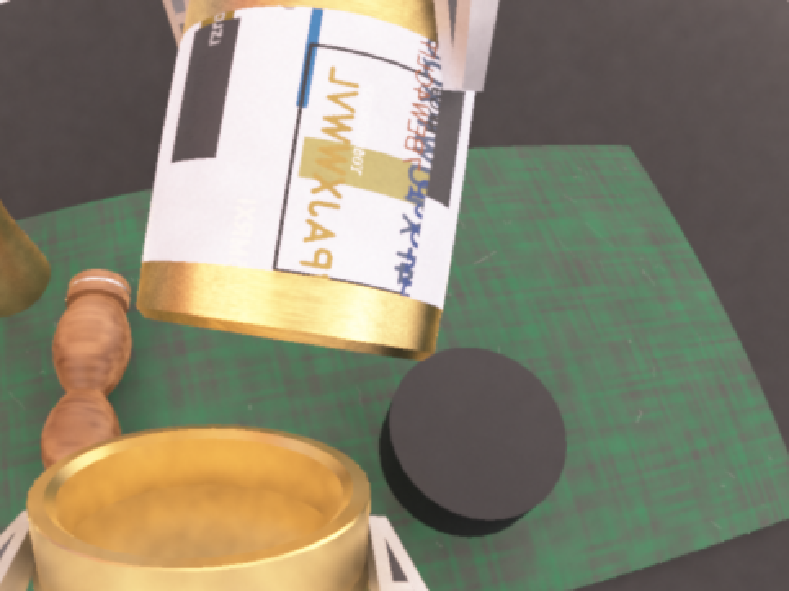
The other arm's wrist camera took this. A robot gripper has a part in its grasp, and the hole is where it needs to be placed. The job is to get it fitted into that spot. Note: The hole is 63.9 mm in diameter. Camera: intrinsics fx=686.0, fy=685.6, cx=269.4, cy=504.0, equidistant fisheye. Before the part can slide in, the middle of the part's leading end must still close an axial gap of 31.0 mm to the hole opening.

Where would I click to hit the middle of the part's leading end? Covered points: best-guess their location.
(284, 336)

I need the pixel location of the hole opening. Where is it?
(197, 480)

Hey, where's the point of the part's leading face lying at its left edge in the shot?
(146, 316)

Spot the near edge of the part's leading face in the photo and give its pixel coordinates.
(300, 342)

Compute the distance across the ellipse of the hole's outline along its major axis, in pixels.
291 px

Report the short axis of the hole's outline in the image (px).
120 px

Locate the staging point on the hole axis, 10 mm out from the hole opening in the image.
(195, 437)

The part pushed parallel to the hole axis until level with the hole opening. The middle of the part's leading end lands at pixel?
(283, 472)

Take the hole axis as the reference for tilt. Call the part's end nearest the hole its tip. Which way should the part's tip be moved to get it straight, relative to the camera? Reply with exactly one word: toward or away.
away

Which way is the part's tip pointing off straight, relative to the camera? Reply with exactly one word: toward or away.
toward

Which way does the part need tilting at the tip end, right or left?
Right

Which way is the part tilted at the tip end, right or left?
Left

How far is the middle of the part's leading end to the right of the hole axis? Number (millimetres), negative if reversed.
19.0

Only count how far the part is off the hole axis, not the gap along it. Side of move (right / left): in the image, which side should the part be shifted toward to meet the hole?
Left

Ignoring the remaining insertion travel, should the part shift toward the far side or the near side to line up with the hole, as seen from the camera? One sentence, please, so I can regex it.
It should shift toward the near side.

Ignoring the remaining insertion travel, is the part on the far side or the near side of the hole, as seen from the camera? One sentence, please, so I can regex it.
It is on the far side.
